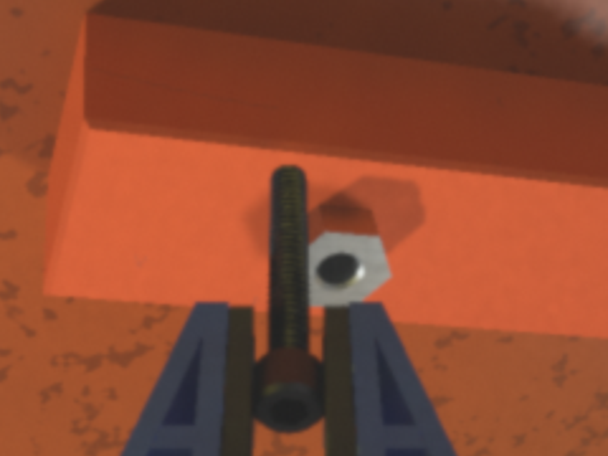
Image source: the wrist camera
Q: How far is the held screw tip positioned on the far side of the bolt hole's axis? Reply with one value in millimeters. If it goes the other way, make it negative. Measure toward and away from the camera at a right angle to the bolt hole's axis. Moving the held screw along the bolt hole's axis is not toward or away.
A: -15.7
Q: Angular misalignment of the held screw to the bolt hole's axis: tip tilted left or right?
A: Right
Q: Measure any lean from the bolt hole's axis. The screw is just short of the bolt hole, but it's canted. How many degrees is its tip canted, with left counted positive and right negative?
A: -8°
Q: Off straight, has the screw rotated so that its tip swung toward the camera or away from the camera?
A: Away from the camera
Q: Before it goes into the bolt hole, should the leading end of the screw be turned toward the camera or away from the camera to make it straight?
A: toward
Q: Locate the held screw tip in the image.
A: (288,177)
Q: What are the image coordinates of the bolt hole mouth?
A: (338,271)
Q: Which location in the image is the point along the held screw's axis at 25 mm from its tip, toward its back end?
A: (288,372)
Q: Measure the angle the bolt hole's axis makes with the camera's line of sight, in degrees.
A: 47 degrees
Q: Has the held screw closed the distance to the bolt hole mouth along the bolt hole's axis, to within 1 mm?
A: Yes
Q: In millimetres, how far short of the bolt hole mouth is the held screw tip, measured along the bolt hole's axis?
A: 0.4 mm
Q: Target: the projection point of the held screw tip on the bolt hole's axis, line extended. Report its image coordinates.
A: (339,274)
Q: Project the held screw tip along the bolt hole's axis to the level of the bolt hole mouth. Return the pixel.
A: (288,174)
